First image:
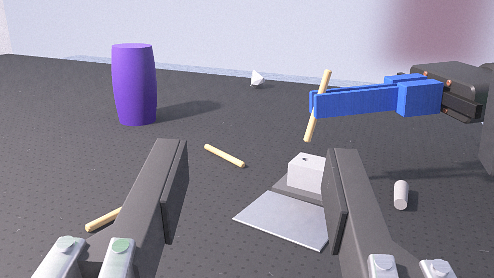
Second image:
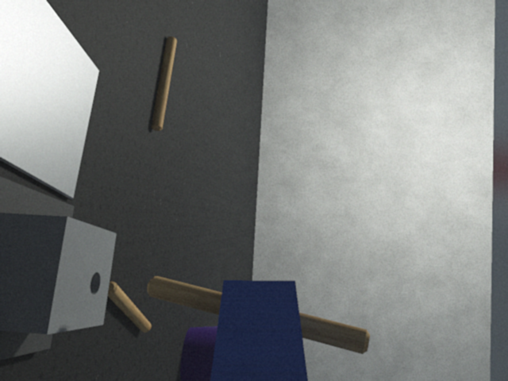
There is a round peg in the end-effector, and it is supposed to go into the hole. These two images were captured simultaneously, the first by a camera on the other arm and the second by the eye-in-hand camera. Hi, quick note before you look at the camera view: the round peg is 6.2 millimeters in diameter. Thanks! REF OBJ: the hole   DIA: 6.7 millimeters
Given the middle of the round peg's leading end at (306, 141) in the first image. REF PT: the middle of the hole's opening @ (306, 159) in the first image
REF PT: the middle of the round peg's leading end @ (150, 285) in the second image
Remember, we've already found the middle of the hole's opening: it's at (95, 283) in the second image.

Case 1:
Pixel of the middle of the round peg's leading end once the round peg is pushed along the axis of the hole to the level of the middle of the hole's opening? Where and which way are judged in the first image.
(305, 159)
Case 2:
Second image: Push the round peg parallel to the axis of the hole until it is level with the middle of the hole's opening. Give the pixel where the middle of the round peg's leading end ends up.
(96, 281)
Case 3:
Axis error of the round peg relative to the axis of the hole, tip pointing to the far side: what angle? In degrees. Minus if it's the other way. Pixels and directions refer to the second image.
9
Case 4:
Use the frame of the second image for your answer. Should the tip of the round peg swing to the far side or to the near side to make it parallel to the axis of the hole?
near side
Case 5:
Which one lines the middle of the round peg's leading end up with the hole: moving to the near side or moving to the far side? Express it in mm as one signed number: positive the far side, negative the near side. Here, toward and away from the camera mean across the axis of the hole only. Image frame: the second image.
-0.7
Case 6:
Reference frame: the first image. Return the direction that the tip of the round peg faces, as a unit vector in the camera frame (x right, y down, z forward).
[-0.24, 0.93, 0.28]
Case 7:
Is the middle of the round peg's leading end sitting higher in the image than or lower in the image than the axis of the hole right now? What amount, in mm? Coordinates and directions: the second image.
higher, 0.5 mm
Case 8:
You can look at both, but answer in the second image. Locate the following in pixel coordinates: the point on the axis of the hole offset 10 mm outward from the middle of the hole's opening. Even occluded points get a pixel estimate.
(127, 285)
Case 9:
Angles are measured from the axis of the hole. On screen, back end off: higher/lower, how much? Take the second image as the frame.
Lower, 9°
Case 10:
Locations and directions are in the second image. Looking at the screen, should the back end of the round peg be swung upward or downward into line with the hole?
upward
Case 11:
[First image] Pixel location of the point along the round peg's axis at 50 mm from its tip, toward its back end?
(323, 86)
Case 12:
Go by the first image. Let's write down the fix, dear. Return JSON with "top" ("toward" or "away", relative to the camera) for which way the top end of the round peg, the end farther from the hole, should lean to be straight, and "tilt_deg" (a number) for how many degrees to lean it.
{"top": "toward", "tilt_deg": 6}
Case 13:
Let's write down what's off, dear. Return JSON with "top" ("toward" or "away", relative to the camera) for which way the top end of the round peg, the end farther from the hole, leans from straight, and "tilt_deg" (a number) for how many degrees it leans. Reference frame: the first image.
{"top": "away", "tilt_deg": 6}
